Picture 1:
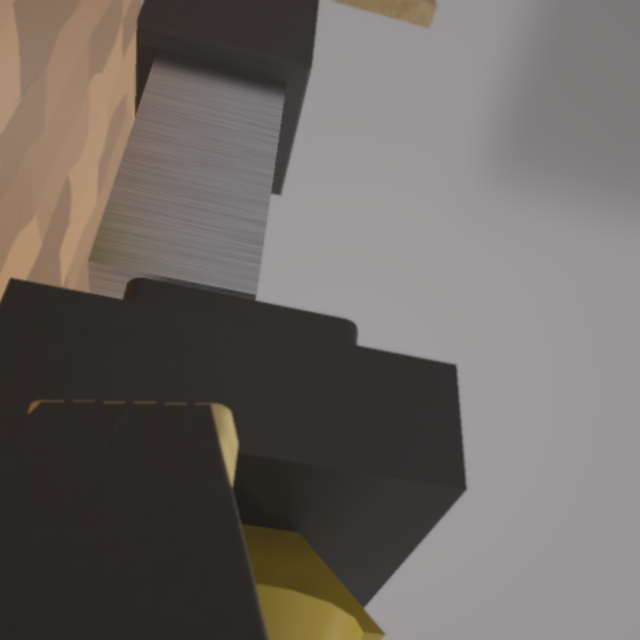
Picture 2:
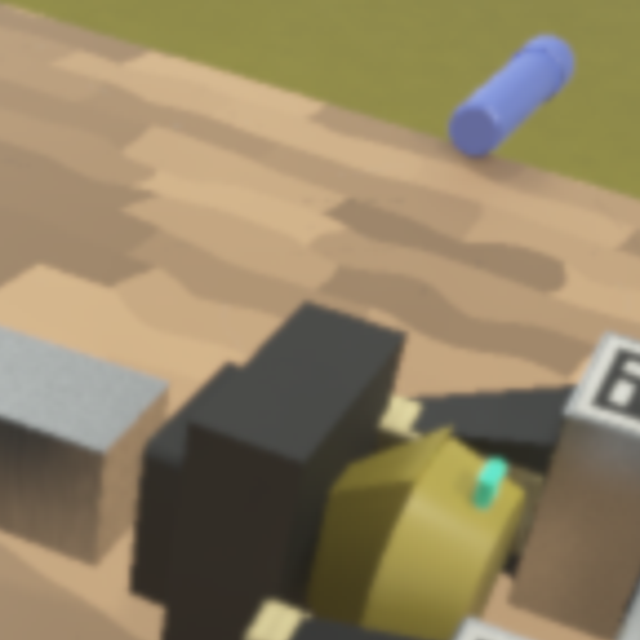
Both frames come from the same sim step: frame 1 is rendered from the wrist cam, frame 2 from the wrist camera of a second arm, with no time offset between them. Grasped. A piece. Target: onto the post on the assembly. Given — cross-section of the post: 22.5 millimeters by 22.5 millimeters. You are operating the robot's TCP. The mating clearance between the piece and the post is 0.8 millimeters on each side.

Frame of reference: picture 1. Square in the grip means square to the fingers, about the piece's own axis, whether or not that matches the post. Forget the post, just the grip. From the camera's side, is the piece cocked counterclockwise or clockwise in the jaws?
clockwise
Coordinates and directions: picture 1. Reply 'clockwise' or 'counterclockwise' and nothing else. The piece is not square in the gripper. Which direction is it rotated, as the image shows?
clockwise
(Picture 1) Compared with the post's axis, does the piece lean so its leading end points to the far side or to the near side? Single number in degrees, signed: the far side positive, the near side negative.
+1.8
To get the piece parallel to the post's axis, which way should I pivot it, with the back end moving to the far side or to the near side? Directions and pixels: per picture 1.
far side
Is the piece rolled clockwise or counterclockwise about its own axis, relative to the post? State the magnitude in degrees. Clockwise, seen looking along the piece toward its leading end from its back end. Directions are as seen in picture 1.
clockwise, 0.4°
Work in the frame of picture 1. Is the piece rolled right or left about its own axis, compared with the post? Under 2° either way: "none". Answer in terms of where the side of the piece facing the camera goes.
none
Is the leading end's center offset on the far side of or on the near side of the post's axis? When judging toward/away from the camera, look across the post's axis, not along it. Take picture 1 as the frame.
near side
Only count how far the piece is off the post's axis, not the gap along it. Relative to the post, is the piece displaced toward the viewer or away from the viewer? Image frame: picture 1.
Toward the viewer
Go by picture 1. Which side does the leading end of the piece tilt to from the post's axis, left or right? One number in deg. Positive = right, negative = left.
0.0
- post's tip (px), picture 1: [169, 329]
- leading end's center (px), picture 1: [231, 366]
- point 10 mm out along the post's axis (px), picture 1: [156, 384]
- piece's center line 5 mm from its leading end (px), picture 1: [227, 397]
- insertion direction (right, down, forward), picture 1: [0.04, -0.83, 0.56]
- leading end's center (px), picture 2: [177, 477]
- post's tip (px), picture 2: [133, 475]
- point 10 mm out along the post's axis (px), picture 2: [190, 495]
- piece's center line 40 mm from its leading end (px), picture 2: [437, 575]
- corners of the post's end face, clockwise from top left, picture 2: [170, 382], [157, 494], [95, 568], [104, 452]
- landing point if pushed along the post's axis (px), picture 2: [111, 453]
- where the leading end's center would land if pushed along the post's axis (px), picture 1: [241, 303]
